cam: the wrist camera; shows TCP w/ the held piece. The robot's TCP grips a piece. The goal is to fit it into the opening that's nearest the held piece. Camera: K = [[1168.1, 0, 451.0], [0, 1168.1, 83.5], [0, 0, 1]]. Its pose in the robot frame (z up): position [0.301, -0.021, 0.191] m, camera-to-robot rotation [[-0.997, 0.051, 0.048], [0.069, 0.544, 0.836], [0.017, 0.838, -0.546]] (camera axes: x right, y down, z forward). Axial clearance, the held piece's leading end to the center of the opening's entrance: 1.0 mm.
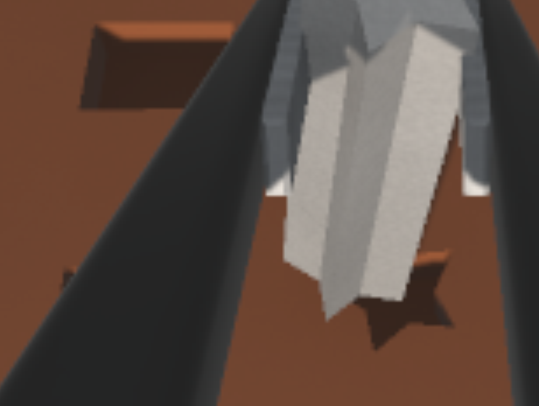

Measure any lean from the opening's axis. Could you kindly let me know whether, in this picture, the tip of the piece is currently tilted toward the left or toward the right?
The tip is tilted toward the left.
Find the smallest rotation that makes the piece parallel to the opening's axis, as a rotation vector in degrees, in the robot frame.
[0, 0, 7]
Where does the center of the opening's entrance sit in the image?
(397, 288)
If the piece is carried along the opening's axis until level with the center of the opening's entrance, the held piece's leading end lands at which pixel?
(349, 265)
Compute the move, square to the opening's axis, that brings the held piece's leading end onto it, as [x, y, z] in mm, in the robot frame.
[-5.9, 0.5, 3.1]
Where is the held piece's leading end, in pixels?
(349, 262)
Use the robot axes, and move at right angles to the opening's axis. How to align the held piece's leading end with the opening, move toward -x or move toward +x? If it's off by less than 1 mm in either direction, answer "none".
-x
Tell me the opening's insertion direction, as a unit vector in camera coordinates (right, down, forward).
[-0.02, 0.55, 0.84]
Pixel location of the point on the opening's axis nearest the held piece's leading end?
(397, 285)
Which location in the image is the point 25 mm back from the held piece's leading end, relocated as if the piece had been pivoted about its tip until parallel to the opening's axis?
(337, 164)
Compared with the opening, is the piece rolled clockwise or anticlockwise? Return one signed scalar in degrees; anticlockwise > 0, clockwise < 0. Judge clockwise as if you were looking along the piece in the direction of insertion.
0
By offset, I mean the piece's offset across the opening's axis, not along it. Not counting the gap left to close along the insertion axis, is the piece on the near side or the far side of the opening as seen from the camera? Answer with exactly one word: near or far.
far
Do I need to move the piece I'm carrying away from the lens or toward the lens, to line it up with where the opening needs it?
I need to move it toward the lens.
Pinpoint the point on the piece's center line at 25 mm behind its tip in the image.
(367, 164)
